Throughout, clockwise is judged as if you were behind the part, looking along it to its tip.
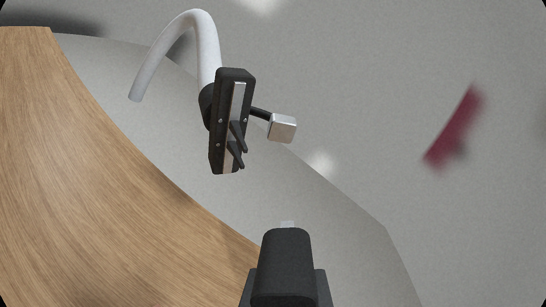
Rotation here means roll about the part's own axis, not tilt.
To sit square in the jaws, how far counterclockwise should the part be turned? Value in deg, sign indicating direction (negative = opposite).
-3
